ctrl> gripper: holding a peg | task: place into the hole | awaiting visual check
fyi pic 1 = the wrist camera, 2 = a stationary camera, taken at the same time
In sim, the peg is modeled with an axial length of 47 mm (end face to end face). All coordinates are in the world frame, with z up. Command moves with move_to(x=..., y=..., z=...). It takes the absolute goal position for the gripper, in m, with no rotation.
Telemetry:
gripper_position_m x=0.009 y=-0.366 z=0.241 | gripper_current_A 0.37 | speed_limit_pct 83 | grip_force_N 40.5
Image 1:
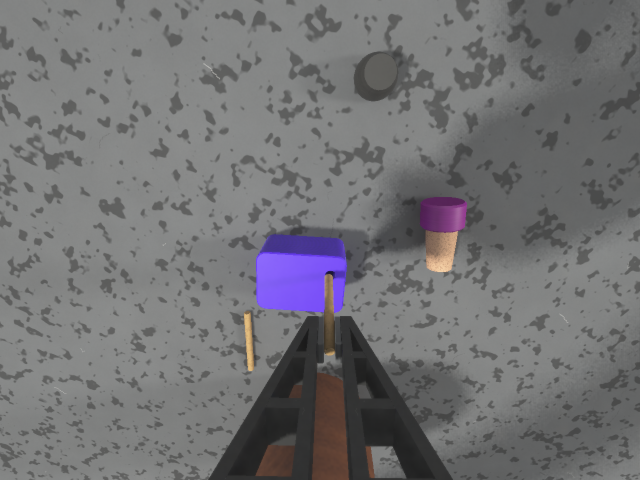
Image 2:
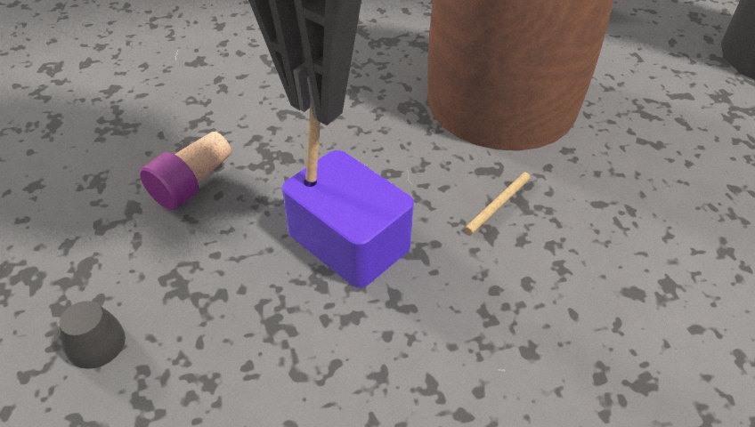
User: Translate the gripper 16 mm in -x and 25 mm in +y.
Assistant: move_to(x=-0.007, y=-0.341, z=0.241)

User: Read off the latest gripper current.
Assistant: 0.37 A

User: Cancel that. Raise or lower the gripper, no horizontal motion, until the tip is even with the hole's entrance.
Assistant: move_to(x=0.009, y=-0.366, z=0.239)
